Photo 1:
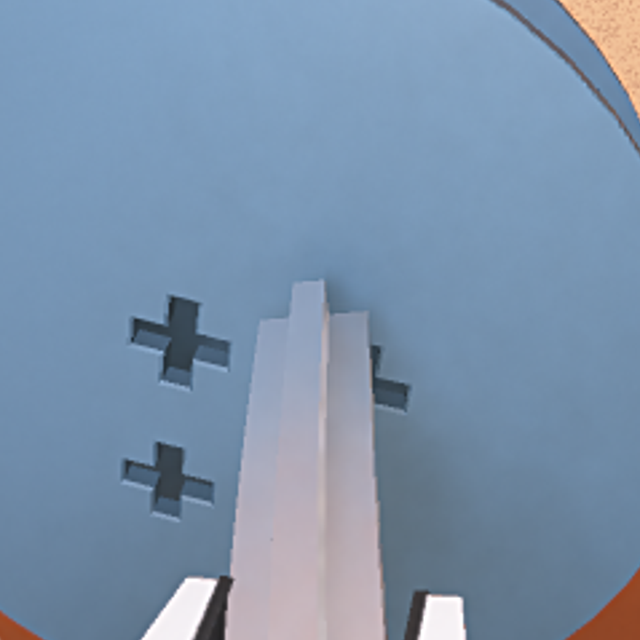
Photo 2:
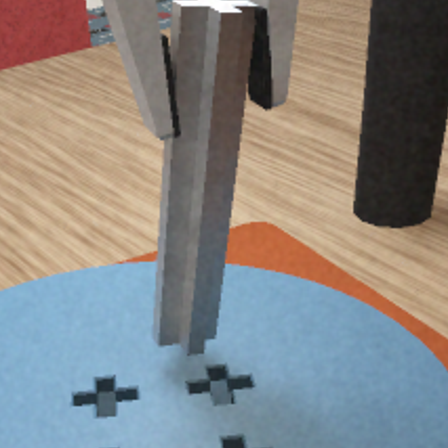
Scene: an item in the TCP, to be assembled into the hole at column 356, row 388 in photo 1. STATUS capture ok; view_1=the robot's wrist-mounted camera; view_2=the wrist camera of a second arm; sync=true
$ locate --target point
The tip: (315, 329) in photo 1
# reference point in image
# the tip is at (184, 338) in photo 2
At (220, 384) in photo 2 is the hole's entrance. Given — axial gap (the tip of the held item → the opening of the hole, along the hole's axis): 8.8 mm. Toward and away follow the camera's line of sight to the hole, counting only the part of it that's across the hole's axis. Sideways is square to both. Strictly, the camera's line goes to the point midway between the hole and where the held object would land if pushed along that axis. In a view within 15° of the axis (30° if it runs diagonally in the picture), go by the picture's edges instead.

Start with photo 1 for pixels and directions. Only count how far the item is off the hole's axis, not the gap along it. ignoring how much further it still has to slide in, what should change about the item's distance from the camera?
make it farther
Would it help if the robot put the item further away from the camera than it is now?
Yes
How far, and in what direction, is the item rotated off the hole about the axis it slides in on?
16.3 degrees counterclockwise
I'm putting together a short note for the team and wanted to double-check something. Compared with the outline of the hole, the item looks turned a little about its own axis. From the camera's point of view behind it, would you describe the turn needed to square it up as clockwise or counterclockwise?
Clockwise
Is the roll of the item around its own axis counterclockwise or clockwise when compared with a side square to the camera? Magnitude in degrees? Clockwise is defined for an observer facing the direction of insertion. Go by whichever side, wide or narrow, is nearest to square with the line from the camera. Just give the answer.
9.8 deg counterclockwise
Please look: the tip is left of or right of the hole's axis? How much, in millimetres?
12 mm left
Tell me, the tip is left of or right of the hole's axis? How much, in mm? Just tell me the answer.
12 mm left
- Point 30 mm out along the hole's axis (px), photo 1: (337, 472)
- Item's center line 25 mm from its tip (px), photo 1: (311, 400)
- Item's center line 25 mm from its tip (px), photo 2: (190, 274)
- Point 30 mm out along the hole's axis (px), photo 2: (218, 309)
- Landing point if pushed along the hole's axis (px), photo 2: (185, 358)
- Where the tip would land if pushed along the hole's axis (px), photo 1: (322, 307)
